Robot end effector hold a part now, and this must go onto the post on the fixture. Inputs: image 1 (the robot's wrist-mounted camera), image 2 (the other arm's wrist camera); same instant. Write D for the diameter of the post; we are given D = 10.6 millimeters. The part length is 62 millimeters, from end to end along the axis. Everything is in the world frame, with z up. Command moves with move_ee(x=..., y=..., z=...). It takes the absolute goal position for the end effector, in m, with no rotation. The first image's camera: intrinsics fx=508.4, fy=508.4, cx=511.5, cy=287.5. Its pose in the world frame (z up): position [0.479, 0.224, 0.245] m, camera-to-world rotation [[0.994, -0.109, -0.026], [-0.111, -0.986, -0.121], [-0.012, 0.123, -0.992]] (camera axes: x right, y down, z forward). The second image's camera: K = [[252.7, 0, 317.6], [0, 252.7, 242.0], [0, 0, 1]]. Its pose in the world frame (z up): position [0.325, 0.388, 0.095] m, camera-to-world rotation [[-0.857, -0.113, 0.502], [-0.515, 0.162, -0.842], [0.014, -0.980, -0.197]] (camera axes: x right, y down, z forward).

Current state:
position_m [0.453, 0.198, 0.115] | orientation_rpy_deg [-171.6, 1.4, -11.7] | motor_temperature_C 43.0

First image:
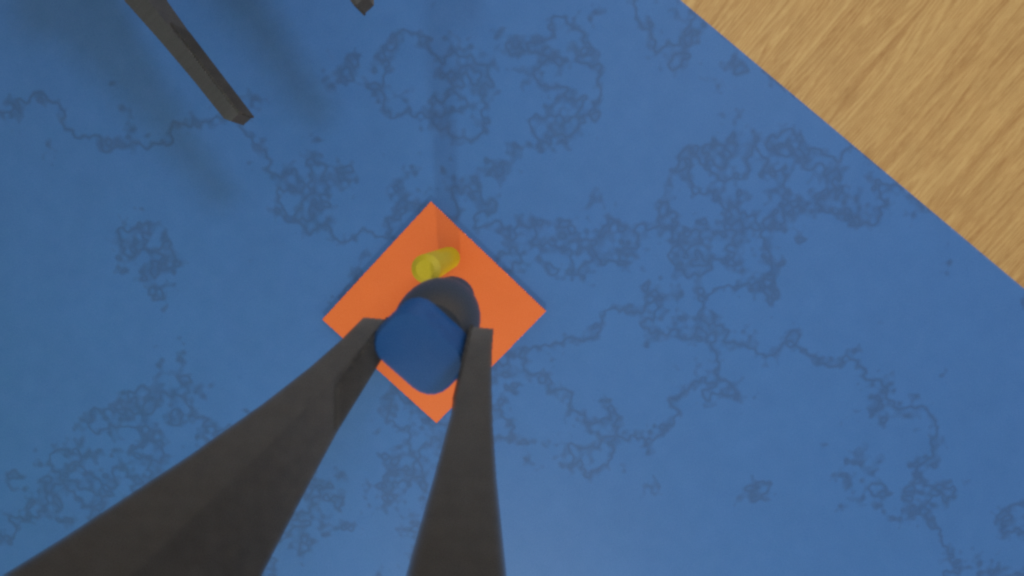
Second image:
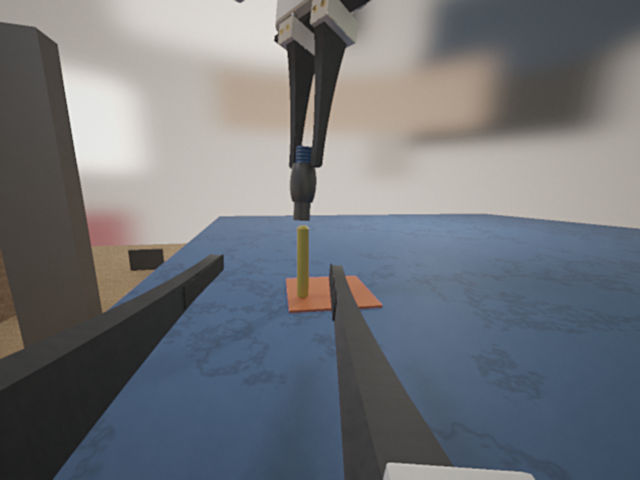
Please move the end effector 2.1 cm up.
move_ee(x=0.453, y=0.198, z=0.136)
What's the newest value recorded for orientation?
[-171.6, 1.4, -11.7]
